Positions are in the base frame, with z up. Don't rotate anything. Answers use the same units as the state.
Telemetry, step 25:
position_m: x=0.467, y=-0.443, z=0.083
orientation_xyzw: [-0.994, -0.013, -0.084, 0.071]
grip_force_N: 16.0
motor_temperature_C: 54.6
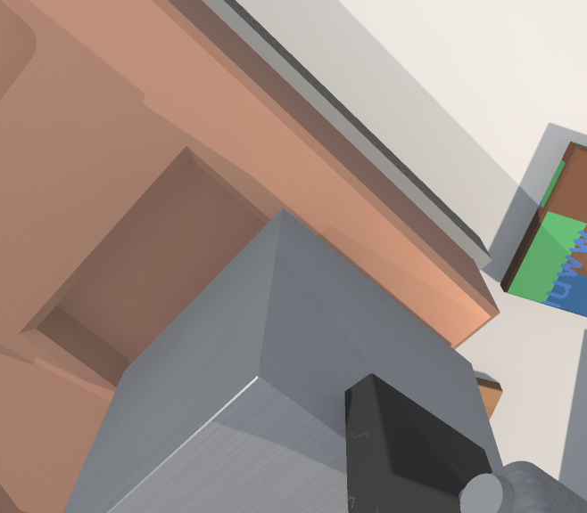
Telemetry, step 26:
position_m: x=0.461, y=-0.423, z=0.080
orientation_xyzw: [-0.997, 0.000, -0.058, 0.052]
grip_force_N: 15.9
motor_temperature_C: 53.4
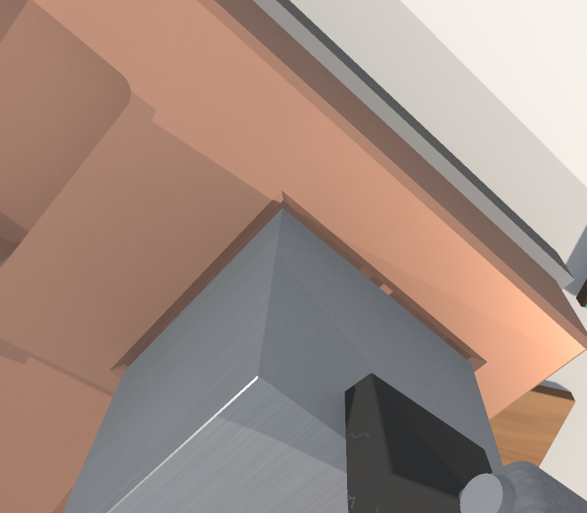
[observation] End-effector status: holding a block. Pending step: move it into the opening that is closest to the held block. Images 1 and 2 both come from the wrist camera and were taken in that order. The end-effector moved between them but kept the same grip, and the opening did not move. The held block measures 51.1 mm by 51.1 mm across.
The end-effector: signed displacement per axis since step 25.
x=-0.006, y=0.020, z=-0.003
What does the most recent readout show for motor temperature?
53.4 C
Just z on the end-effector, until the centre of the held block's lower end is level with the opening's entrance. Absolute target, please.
x=0.461, y=-0.423, z=0.080
